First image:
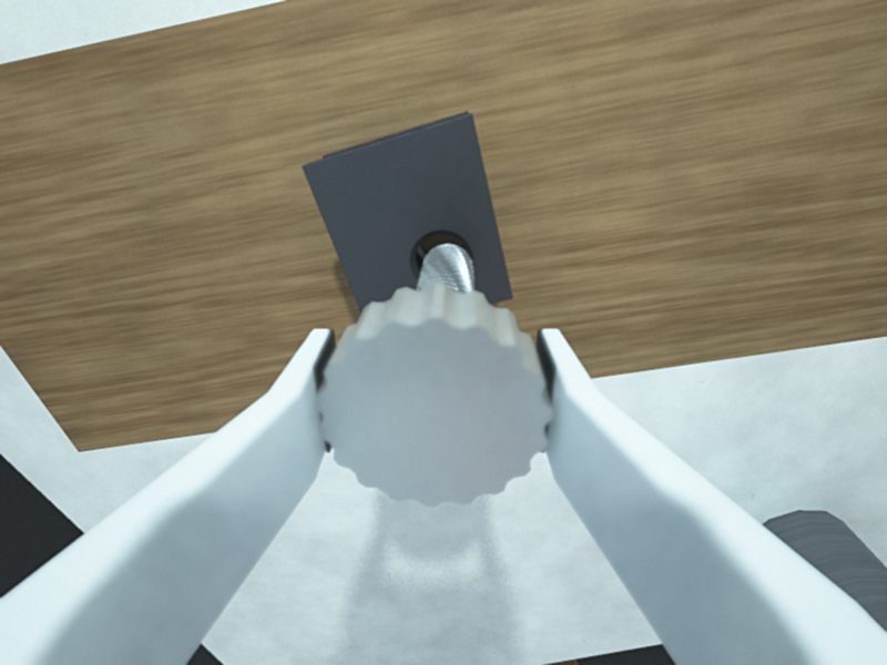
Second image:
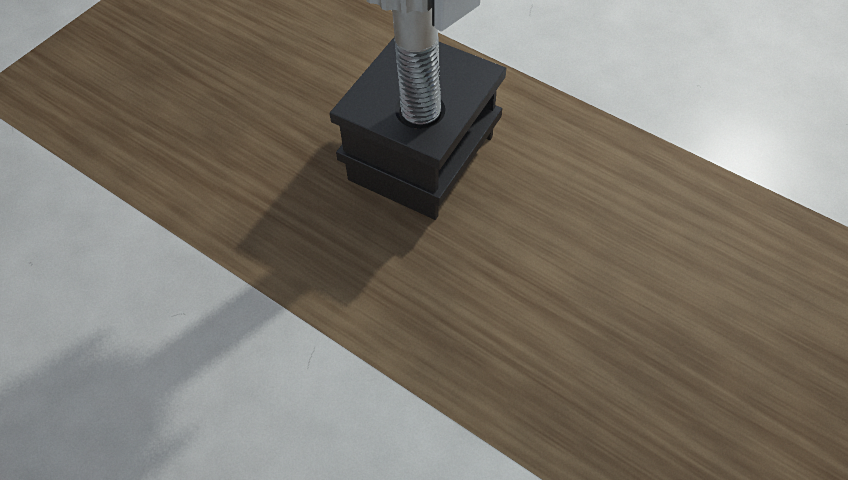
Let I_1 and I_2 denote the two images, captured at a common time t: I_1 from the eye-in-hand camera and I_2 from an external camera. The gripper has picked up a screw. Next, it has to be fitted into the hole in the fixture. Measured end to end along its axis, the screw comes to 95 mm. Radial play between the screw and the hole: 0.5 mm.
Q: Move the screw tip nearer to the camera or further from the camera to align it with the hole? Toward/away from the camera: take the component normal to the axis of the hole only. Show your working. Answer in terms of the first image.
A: The first image: tip at (447, 267), hole at (441, 261)
The second image: tip at (421, 110), hole at (420, 109)
Let g be the gap along the axis, d the offset away from the first image's camera, and s the offset to the right in the first image
s ≈ 2.4 mm
In the first image it looks 2.3 mm out along the axis: 0.32 g + 0.95 d - 0.02 s = 2.3
In the second image it looks -0.6 mm out along the axis: 0.68 g - 0.51 d - 0.53 s = -0.6
Solving: g = 2.3 mm, d = 1.7 mm
Answer: nearer
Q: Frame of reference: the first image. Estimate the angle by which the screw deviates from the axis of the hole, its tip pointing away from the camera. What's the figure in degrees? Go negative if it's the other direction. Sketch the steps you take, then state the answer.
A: If it were straight, the screw would be seen about 19° from end-on
It's seen about 19° from end-on
Its back end leans 19 - 19 = 0°
Answer: 0
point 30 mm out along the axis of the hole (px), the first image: (441, 290)
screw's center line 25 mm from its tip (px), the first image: (445, 292)
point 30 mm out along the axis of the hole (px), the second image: (419, 65)
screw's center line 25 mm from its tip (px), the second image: (418, 72)
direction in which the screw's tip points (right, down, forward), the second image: [0.04, 0.58, 0.82]
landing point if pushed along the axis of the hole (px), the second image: (421, 114)
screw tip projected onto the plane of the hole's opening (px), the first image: (447, 265)
